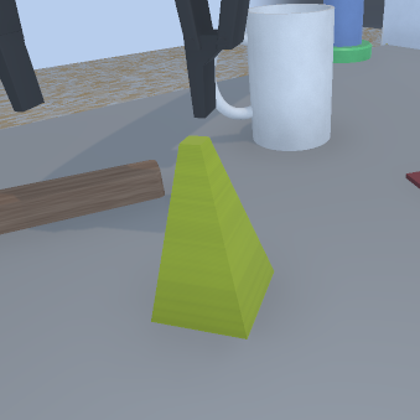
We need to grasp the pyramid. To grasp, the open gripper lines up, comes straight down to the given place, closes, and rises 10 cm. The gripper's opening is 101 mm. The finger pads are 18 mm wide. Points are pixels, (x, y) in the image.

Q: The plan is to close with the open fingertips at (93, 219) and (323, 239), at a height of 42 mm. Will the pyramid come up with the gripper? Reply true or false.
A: true
